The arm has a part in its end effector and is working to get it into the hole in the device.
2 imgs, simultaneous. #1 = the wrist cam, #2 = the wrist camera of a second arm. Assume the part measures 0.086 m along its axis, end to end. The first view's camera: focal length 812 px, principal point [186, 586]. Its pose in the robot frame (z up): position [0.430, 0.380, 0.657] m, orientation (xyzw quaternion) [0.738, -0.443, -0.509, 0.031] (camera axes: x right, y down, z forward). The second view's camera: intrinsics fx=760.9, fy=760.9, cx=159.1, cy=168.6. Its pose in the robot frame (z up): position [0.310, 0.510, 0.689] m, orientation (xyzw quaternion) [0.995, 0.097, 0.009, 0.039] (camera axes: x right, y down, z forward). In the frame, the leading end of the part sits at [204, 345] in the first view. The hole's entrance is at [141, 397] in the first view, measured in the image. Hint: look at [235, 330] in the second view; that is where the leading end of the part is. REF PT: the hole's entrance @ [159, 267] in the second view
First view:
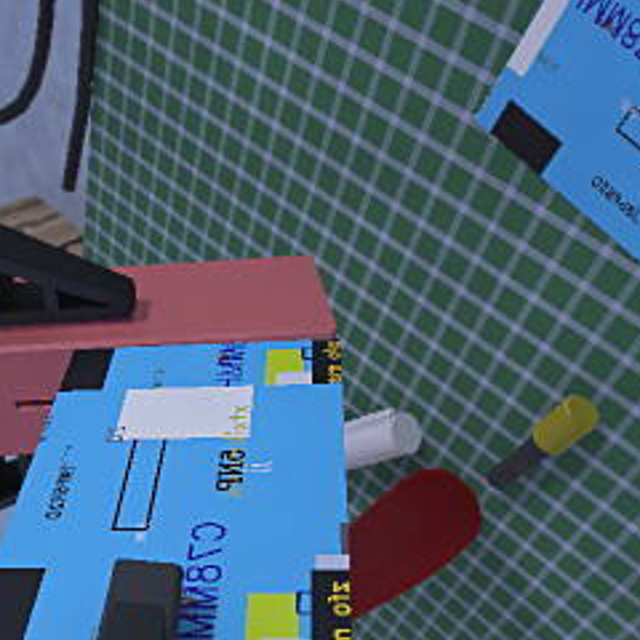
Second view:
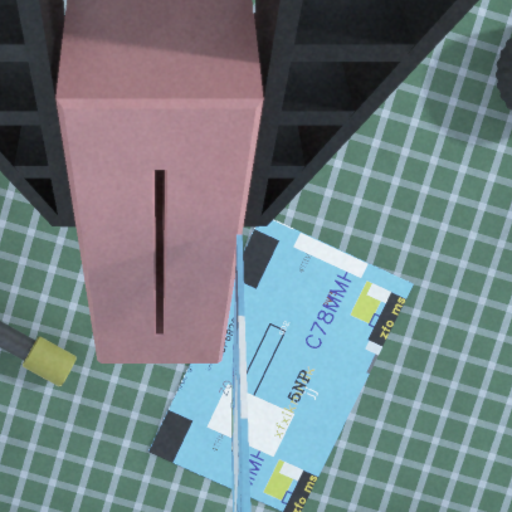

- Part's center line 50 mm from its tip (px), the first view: [175, 510]
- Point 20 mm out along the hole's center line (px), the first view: [139, 449]
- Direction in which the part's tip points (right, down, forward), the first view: [0.11, -0.73, 0.68]
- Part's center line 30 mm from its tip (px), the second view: [239, 494]
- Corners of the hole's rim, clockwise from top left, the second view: [154, 174], [165, 174], [163, 334], [156, 334]
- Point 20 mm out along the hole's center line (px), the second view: [159, 378]
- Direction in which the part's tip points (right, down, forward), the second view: [0.05, -0.70, 0.71]
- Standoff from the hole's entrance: 5 mm
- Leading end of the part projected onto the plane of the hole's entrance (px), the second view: [234, 305]
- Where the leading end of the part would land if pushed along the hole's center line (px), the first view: [203, 334]
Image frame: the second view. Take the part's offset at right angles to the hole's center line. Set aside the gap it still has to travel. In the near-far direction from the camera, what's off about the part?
It's too far from the camera.
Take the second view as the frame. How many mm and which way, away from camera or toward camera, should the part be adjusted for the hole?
15 mm toward the camera.
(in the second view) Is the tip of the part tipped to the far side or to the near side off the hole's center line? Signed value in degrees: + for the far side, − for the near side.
8
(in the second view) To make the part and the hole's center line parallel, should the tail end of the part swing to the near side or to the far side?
Far side
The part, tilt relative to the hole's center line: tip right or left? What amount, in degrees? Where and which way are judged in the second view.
Right, 3°
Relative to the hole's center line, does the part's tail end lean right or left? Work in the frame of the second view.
Left
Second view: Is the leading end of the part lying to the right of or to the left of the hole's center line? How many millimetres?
Right, 13 mm
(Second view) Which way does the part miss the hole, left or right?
right
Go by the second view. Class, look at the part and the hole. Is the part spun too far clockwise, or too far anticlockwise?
anticlockwise
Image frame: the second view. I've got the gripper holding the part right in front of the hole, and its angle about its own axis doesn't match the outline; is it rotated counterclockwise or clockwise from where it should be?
It's rotated 3° counterclockwise from where it should be.
